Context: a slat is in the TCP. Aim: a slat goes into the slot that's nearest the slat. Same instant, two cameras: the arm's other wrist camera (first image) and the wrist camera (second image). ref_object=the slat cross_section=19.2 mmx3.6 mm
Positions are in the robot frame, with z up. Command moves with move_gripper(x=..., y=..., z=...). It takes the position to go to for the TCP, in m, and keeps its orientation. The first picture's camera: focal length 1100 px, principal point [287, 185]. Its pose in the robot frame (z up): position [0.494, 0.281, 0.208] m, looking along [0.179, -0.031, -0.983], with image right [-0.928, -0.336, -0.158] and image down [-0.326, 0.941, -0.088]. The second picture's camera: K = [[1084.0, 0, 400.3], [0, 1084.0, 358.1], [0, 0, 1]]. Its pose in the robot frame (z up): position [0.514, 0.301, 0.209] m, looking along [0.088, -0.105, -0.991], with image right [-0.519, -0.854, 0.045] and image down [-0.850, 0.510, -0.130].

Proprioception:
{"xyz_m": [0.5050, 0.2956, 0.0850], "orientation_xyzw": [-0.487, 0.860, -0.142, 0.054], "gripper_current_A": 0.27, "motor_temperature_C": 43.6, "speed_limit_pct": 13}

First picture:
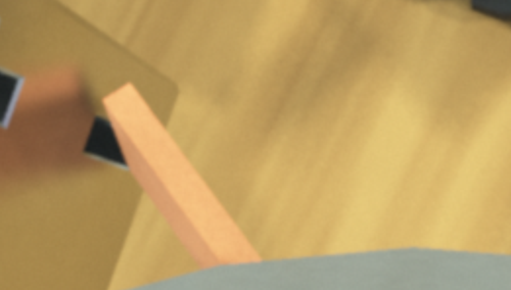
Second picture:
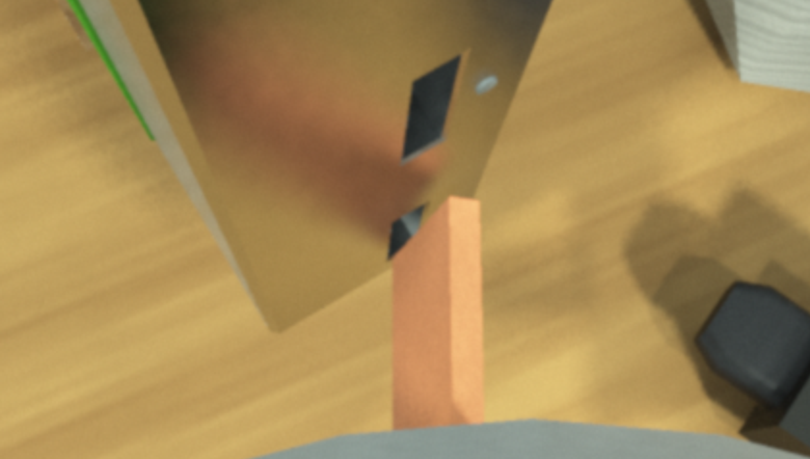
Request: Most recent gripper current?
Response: 0.27 A
